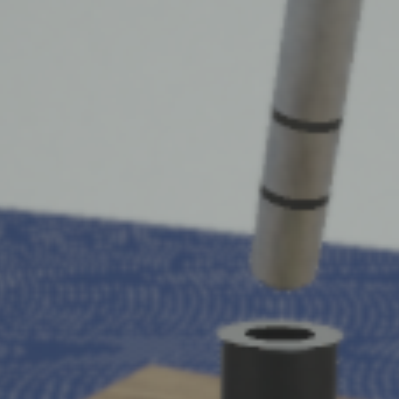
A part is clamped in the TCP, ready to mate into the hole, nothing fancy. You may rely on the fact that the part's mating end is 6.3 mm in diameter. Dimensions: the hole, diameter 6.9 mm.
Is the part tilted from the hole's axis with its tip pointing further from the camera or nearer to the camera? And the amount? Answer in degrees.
Further, 21°
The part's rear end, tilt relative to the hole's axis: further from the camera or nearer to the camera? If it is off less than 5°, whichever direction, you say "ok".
Nearer
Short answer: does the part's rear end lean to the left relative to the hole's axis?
No
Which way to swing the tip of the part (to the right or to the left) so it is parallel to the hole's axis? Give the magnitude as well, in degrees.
Right, 6°
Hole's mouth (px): (280, 334)
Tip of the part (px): (281, 278)
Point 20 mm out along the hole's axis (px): (285, 125)
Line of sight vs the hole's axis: 77°
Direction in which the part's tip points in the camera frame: [-0.15, 0.85, 0.51]
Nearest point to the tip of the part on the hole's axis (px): (281, 275)
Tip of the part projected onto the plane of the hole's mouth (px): (280, 338)
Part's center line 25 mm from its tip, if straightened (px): (288, 10)
